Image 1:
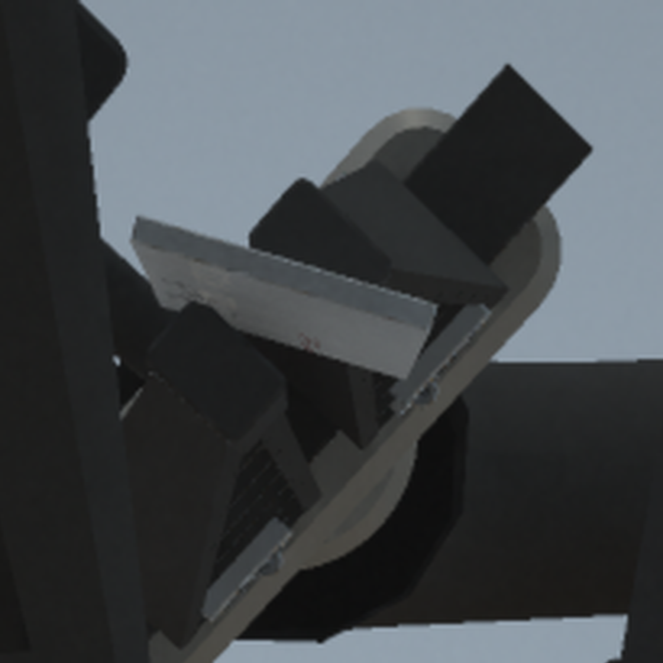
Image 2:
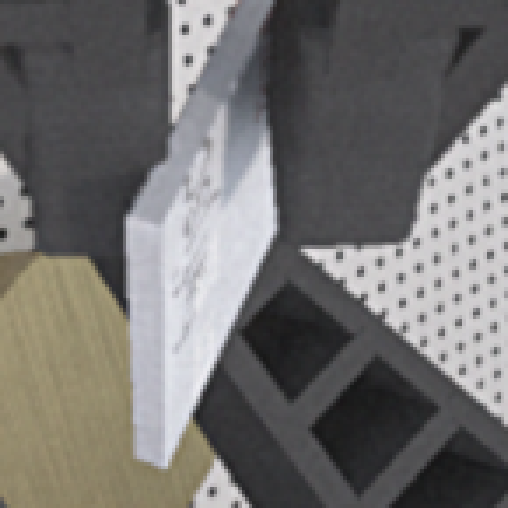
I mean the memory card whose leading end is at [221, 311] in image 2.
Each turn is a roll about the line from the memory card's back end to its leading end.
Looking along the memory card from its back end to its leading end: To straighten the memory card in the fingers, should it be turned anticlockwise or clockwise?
Anticlockwise
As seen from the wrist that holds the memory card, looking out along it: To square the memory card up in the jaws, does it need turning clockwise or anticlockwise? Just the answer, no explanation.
Anticlockwise
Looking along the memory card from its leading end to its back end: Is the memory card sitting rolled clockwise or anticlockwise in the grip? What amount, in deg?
Anticlockwise, 26°
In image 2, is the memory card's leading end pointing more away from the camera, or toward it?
Away
